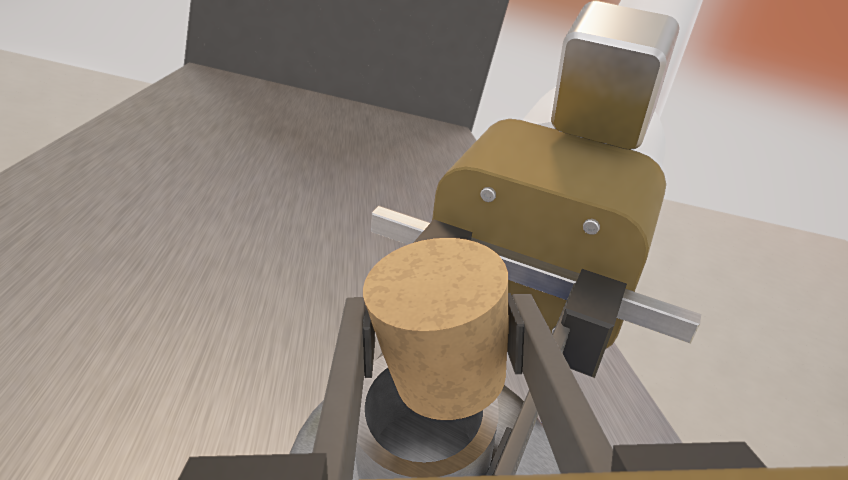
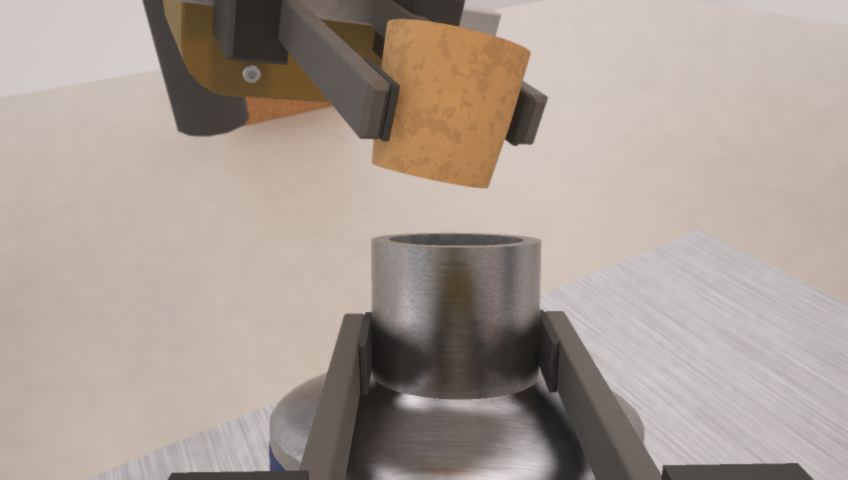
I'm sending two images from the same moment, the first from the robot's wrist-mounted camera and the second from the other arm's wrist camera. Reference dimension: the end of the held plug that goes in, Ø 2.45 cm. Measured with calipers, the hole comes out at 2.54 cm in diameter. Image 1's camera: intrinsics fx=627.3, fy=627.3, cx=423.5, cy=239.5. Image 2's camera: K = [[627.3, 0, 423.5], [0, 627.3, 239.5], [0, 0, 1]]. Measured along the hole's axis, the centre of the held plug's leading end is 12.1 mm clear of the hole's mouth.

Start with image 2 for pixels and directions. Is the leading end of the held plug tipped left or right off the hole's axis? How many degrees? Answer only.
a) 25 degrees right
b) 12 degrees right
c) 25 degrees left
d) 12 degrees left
d
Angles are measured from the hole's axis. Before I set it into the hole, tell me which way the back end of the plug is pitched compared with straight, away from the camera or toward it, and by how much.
Toward the camera by 5°
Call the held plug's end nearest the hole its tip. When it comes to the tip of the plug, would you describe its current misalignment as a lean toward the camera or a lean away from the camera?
Away
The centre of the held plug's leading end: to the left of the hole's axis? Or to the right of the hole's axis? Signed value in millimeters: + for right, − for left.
-4.9
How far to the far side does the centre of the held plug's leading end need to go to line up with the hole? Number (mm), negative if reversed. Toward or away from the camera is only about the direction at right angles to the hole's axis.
+2.1
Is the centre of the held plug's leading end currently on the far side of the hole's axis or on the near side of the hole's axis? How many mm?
2.1 mm to the near side
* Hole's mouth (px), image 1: (423, 405)
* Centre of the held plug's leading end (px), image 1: (450, 375)
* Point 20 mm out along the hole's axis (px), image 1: (424, 350)
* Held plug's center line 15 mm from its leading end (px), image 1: (441, 320)
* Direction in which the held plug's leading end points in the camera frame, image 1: [0.14, 0.81, 0.57]
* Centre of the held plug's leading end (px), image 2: (430, 175)
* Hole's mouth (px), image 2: (455, 239)
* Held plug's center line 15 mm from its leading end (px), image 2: (447, 93)
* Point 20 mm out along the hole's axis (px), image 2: (456, 132)
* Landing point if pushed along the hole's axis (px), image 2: (429, 240)
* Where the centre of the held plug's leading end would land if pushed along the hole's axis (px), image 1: (448, 407)
